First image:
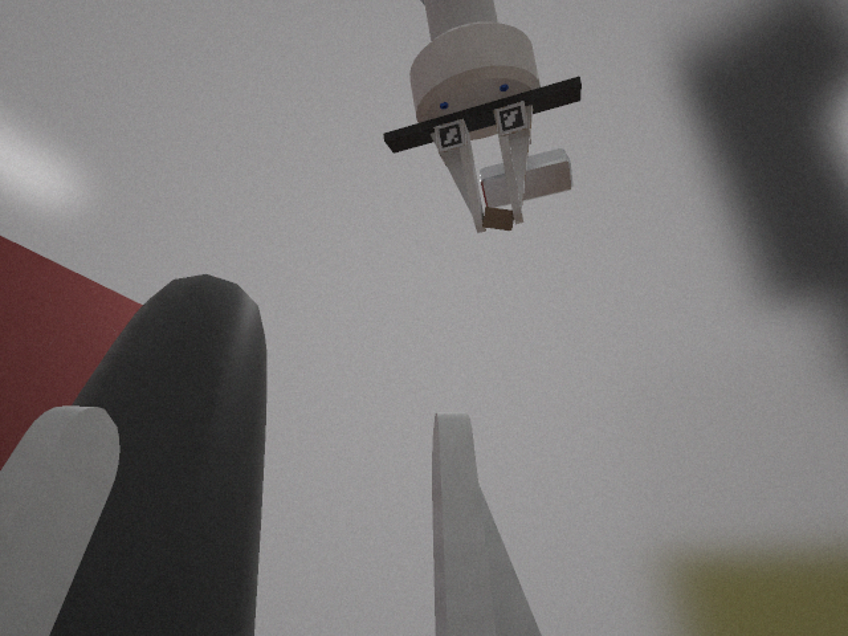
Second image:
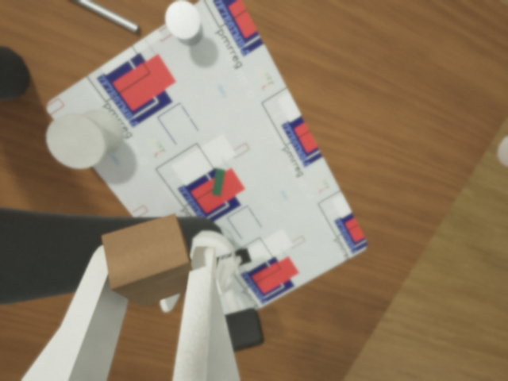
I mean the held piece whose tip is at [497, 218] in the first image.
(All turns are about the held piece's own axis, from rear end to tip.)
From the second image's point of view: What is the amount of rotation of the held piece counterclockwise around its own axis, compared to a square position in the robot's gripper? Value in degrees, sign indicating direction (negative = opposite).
21
